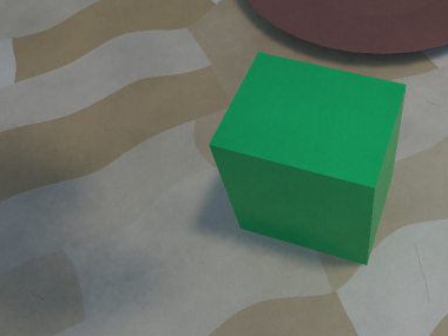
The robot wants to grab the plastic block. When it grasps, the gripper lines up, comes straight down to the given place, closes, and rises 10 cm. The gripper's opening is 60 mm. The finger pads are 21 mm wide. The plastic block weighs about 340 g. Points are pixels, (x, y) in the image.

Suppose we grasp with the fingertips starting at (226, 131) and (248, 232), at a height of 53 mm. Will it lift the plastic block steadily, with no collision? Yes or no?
No
